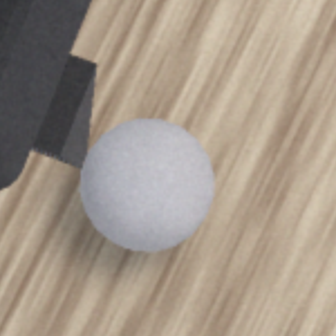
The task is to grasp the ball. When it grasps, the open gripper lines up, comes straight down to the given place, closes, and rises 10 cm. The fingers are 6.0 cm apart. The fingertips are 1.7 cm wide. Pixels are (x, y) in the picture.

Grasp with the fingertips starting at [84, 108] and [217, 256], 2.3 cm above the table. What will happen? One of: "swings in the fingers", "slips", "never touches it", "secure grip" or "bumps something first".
secure grip
